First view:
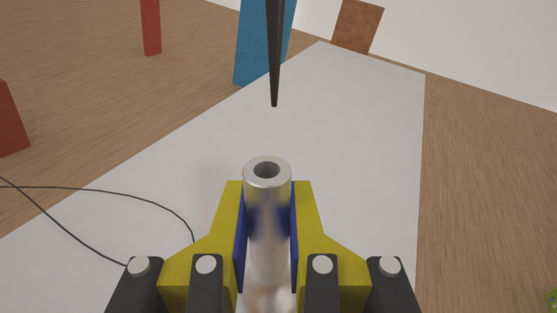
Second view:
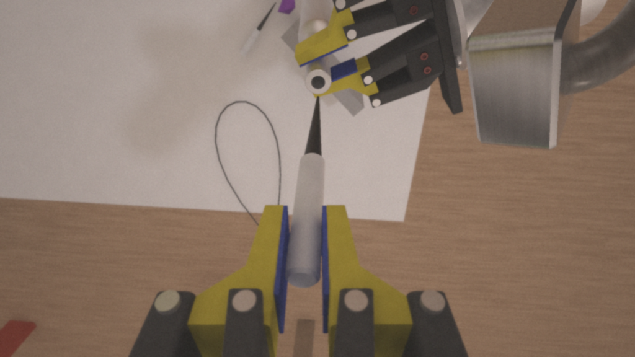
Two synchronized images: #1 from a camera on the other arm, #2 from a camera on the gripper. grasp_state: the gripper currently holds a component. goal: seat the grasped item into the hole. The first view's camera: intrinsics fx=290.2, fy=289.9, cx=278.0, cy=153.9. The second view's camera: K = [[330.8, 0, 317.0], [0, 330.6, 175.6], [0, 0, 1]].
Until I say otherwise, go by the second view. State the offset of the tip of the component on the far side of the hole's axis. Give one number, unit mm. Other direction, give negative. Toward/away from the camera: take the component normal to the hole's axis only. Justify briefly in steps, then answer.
The second view: tip at (318,97), hole at (318,82)
The first view: tip at (274,105), hole at (266,169)
Let g be the gap along the axis, d the offset away from the second view's camera, and s the offset to the right in the second view
s ≈ -0.1 mm
In the second view it looks 6.6 mm out along the axis: 0.44 g + 0.9 d = 6.6
In the first view it looks 14.4 mm out along the axis: 0.76 g + 0.29 d - 0.58 s = 14.4
Solving: g = 19.8 mm, d = -2.3 mm
Final answer: -2.3
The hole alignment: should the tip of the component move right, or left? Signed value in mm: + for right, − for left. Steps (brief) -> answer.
Tip at (318,97), hole at (318,82)
Gap along the axis ≈ 19.7 mm
Pushed straight in, it lands at (317,78)
Its miss has a component of 0.1 px left
Scale that way ≈ 1.96 px/mm
Offset = 0.1 / 1.96 = 0.1 mm
Final answer: +0.1
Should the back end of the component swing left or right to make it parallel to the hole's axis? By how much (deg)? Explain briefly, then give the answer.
Tip at (318,97)
50 mm back along its center line: (312,167)
If it were straight, that would be at (318,167)
The difference has a component of 6.7 px left
At about 2.85 px/mm, that's 6.7 / 2.85 = 2.4 mm
Its back end leans asin(2.4 / 50) = 3° that way, so its tip points right
Final answer: right, 3 degrees
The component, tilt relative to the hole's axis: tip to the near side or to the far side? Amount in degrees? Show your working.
If it were straight, the component would be seen about 29° from end-on
It's seen about 29° from end-on
Its back end leans 29 - 29 = 0°
Final answer: 0 degrees
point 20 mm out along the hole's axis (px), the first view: (264,102)
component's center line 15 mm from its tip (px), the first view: (274,36)
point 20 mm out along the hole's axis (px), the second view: (318,102)
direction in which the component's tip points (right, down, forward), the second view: [0.04, -0.67, 0.74]
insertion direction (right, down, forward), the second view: [0.00, -0.67, 0.74]
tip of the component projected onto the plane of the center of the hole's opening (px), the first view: (274,171)
